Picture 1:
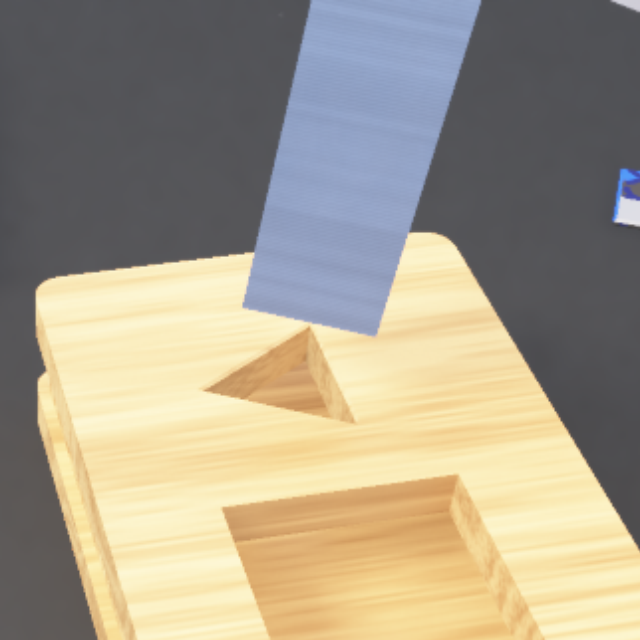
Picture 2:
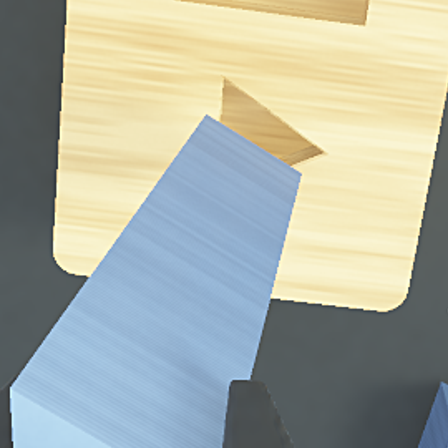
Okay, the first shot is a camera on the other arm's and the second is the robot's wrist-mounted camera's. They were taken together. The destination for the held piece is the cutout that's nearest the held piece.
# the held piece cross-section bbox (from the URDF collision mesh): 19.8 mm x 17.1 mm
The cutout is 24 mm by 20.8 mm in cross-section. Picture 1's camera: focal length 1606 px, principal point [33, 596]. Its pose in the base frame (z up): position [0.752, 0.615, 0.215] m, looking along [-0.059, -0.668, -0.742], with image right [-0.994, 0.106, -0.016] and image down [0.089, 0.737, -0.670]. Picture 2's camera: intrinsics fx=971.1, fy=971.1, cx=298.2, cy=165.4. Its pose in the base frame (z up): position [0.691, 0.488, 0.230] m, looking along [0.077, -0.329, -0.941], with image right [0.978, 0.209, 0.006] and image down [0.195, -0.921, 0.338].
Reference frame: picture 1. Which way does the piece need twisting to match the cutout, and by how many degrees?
Clockwise, 6°

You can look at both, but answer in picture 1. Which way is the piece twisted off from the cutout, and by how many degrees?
Counterclockwise, 6°

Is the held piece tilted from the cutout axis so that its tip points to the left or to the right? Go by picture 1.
left

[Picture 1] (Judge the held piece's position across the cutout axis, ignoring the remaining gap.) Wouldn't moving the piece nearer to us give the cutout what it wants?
Yes

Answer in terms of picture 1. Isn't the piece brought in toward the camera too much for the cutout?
No
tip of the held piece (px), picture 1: [313, 298]
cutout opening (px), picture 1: [290, 377]
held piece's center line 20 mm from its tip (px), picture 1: [344, 184]
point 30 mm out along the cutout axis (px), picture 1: [312, 211]
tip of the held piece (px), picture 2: [237, 169]
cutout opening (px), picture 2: [252, 144]
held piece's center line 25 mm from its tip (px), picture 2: [215, 217]
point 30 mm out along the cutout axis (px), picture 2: [245, 203]
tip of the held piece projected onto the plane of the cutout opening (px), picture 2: [241, 143]
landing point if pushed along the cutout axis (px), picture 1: [302, 374]

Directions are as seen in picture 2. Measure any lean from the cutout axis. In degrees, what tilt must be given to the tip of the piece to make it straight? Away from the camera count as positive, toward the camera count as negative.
-2°

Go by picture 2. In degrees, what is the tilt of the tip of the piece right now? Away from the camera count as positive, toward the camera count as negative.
+2°
